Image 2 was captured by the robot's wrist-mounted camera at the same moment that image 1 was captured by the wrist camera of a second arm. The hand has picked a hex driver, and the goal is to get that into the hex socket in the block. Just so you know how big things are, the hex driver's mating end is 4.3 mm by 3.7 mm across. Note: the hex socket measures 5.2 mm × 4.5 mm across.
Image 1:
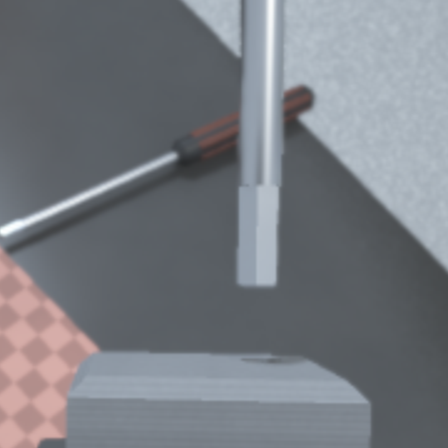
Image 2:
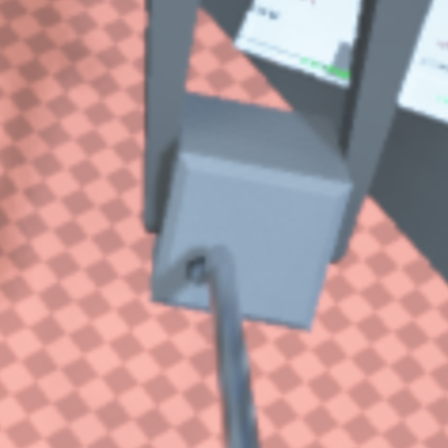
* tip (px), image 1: (257, 286)
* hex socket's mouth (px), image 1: (262, 360)
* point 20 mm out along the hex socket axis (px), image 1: (267, 173)
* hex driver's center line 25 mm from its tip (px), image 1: (262, 33)
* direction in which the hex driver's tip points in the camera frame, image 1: [0.00, 1.00, 0.10]
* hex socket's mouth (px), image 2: (200, 271)
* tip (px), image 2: (218, 257)
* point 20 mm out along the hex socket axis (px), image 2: (200, 319)
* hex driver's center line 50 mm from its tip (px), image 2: (234, 383)
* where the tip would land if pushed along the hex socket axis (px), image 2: (218, 239)
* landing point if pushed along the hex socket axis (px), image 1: (254, 366)

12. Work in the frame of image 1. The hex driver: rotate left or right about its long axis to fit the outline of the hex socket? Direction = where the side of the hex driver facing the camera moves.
right

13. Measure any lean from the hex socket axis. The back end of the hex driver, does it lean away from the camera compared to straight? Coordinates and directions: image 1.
No

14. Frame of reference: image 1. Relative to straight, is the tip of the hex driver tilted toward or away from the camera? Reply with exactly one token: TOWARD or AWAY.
AWAY

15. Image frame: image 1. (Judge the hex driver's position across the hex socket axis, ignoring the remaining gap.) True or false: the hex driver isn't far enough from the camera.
True

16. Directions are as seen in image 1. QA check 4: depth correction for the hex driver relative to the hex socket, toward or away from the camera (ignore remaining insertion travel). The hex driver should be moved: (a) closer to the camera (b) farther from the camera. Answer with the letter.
b

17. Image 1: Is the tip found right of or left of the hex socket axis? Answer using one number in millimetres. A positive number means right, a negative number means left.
-1

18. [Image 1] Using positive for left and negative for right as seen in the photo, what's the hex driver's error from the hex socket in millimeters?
+1 mm

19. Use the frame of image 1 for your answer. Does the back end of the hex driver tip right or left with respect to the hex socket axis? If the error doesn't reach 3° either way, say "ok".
ok

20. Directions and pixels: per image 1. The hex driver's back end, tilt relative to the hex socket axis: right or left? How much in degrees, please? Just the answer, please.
0°
